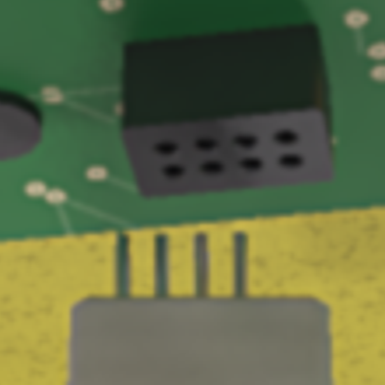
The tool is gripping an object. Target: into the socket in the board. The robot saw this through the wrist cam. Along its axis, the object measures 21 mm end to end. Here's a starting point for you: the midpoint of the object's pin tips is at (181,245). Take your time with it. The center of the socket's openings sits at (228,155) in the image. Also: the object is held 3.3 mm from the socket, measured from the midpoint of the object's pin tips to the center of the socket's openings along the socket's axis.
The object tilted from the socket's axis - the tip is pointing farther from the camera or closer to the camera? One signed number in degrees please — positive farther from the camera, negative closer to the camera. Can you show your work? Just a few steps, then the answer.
If it were straight, the object would be seen about 56° from end-on
It's seen about 59° from end-on
Its tail end leans 59 - 56 = 3° farther from the camera, so its tip points closer to the camera
=> -3

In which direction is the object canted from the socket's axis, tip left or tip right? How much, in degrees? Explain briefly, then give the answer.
Tip at (181,245)
10 mm back along its center line: (182,382)
If it were straight, that would be at (180,378)
The difference has a component of 1.4 px right
At about 15.94 px/mm, that's 1.4 / 15.94 = 0.1 mm
Its tail end leans asin(0.1 / 10) = 1° that way, so its tip points left
=> Left, 1°

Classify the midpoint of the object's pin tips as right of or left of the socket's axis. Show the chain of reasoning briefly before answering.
Tip at (181,245), socket at (228,155)
Gap along the axis ≈ 3.3 mm
Pushed straight in, it lands at (181,204)
Its miss has a component of 46.9 px left
Scale that way ≈ 15.38 px/mm
Offset = 46.9 / 15.38 = 3.0 mm
=> Left

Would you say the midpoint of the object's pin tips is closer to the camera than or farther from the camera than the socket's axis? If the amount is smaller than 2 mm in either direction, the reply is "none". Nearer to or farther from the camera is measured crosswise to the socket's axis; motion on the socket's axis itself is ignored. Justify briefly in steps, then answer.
Tip at (181,245), socket at (228,155)
Gap along the axis ≈ 3.3 mm
Pushed straight in, it lands at (181,204)
Its miss has a component of 48.6 px farther from the camera
Scale that way ≈ 8.89 px/mm
Offset = 48.6 / 8.89 = 5.5 mm
=> Farther

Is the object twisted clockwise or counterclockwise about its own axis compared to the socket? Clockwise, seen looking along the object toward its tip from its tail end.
Clockwise
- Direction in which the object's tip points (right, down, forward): [-0.01, -0.86, 0.51]
